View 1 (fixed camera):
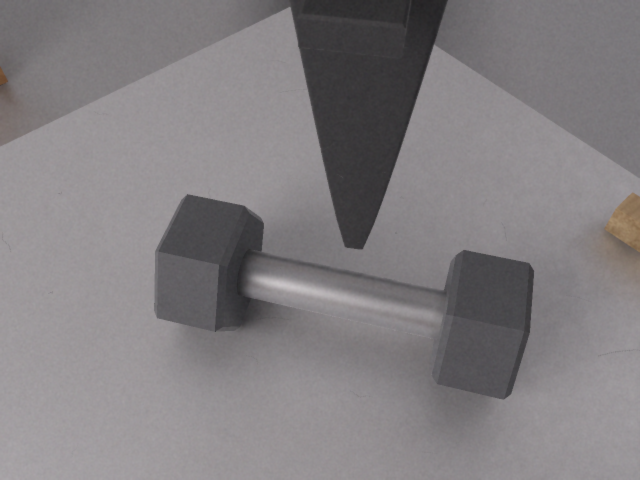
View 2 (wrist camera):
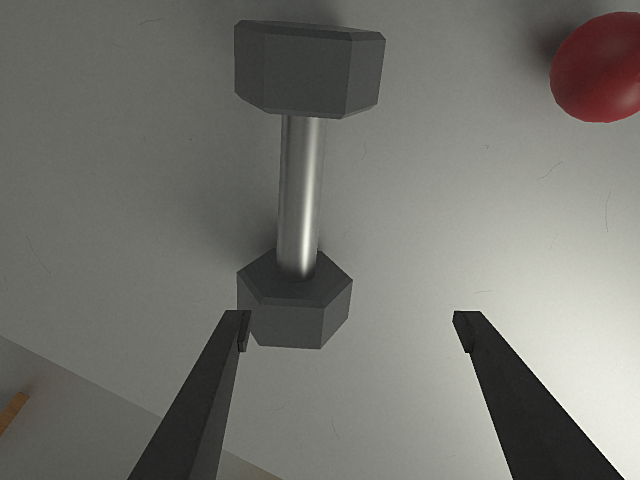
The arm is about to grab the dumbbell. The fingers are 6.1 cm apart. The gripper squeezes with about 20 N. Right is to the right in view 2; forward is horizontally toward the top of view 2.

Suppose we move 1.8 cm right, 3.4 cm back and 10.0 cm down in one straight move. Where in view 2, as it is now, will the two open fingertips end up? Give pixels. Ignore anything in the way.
[316, 251] and [429, 251]

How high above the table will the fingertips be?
5.2 cm

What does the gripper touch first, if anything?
Nothing

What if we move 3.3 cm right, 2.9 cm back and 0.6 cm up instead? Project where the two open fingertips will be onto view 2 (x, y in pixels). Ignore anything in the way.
[356, 398] and [544, 398]

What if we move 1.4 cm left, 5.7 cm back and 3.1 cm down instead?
[240, 376] and [383, 377]

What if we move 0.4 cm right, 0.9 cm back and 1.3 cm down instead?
[272, 312] and [450, 313]

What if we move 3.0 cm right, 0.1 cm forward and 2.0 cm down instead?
[347, 277] and [525, 277]
